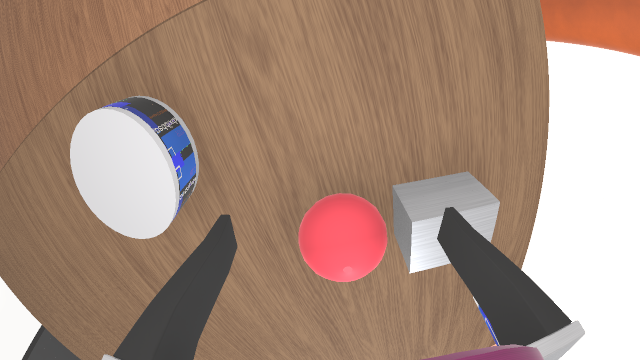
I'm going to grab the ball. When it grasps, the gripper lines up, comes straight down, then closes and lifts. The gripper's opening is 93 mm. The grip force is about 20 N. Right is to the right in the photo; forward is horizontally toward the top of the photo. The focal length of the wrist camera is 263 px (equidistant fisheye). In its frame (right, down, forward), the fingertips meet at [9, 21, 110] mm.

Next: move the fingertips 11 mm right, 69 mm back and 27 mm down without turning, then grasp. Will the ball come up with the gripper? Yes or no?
No

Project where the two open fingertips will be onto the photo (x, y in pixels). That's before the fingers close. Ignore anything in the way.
[279, 286] and [414, 278]

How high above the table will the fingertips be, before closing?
30 mm
